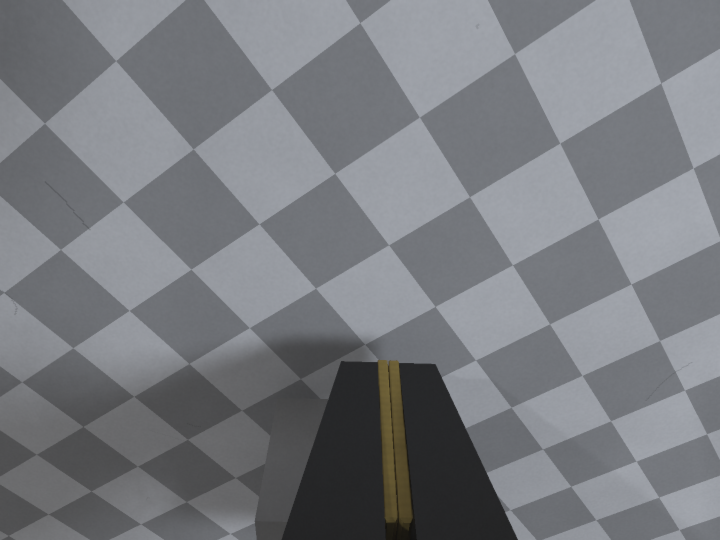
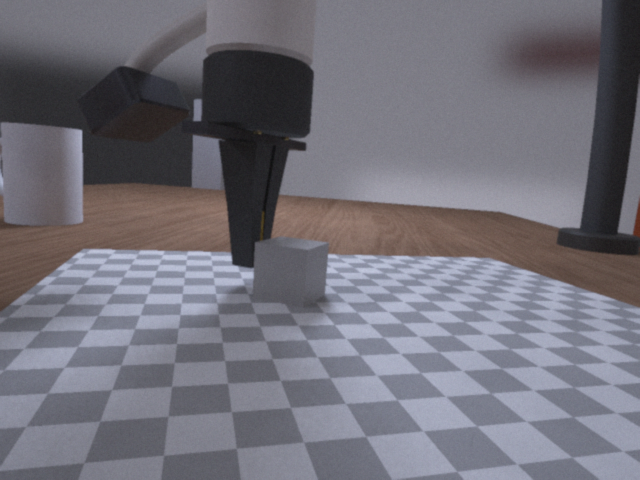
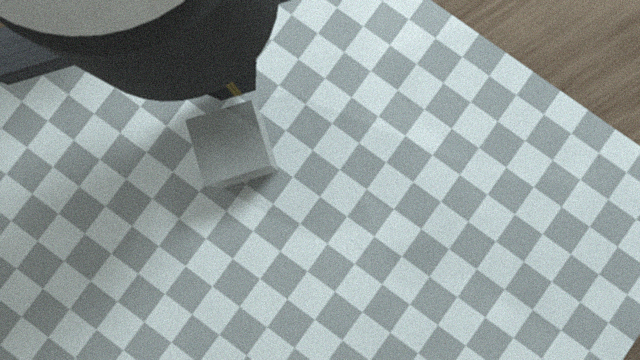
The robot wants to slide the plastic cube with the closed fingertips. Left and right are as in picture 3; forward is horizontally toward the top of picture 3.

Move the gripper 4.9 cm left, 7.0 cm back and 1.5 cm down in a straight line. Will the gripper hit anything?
Yes
